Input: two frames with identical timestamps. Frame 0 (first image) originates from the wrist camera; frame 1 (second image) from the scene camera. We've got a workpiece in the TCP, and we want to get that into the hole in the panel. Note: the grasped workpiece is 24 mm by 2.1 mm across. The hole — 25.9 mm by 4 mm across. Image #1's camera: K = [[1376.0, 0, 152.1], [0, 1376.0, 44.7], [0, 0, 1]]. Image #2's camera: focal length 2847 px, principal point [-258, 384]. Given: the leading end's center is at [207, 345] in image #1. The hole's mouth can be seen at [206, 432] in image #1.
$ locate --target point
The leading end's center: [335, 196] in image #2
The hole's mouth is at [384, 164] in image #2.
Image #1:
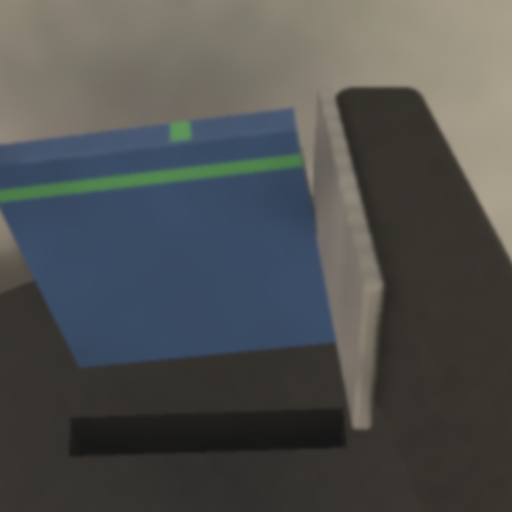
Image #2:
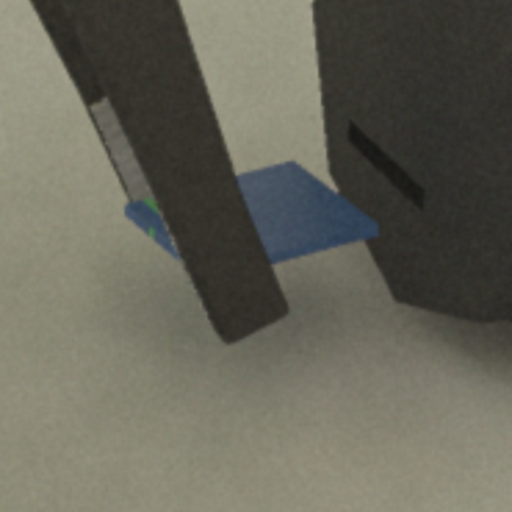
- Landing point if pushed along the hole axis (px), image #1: [211, 386]
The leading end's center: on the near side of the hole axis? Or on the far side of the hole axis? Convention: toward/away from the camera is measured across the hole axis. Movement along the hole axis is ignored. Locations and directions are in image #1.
Far side
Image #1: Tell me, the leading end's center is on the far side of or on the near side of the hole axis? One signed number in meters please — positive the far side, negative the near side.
0.0046
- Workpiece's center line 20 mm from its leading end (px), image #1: [165, 225]
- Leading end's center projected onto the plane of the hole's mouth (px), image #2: [380, 188]
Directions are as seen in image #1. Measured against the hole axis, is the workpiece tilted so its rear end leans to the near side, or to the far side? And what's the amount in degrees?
1° to the far side
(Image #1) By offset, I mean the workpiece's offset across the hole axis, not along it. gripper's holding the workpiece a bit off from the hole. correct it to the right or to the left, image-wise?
to the left
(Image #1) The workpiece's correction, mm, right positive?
-0.9 mm
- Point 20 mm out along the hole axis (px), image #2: [270, 185]
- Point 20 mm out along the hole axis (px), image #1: [195, 325]
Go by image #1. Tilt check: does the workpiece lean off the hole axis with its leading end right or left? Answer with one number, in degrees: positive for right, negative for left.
7
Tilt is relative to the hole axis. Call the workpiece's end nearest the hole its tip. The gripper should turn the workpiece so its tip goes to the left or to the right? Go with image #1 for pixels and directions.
So the tip goes to the left.
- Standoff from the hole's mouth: 0.0080 m
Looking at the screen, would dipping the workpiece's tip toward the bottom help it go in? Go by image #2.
Yes
